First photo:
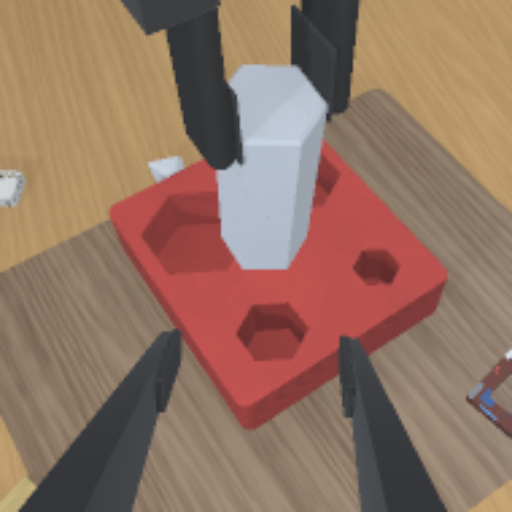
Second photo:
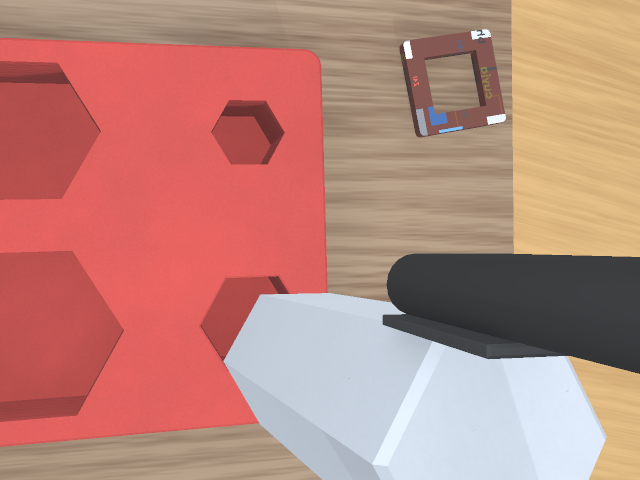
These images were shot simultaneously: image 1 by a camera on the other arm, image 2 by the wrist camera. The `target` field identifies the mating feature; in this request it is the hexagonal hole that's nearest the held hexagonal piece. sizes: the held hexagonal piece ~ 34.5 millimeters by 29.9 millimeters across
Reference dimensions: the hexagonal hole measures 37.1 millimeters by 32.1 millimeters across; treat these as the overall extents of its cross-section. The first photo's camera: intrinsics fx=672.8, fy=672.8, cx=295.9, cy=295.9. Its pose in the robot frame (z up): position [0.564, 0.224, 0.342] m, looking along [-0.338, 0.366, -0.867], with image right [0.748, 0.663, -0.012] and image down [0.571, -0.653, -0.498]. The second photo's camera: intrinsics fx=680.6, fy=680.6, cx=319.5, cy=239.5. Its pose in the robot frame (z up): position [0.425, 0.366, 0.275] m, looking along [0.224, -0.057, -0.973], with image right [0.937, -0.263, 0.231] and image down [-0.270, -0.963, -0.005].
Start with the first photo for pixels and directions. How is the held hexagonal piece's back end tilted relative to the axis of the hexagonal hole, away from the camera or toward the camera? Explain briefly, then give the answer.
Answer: If it were straight, the held hexagonal piece would be seen about 35° from end-on
It's seen about 29° from end-on
Its back end leans 35 - 29 = 6° toward the camera, so its leading end points away from the camera
Answer: toward
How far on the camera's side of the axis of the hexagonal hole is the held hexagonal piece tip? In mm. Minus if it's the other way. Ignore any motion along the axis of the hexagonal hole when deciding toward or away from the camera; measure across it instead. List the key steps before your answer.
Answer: Leading end at (264, 238), hexagonal hole at (272, 330)
Gap along the axis ≈ 79.3 mm
Pushed straight in, it lands at (272, 327)
Its miss has a component of 2.9 px away from the camera
Scale that way ≈ 1.75 px/mm
Offset = 2.9 / 1.75 = 1.7 mm
Answer: -1.7
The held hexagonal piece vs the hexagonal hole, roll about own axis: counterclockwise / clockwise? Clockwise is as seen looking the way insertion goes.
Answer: clockwise
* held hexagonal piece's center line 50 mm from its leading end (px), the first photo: (267, 166)
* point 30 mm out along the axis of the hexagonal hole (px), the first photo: (269, 301)
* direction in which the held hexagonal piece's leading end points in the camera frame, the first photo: [-0.07, 0.41, 0.91]
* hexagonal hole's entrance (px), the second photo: (253, 323)
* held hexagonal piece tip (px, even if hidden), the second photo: (294, 356)
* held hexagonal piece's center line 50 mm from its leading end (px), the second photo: (386, 399)
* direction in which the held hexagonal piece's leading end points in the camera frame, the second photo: [-0.35, 0.02, 0.94]
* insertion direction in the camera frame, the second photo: [-0.23, 0.01, 0.97]
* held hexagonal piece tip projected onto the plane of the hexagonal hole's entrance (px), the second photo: (250, 320)
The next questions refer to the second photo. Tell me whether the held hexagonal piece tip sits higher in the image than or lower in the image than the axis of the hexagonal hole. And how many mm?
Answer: higher, 1.1 mm
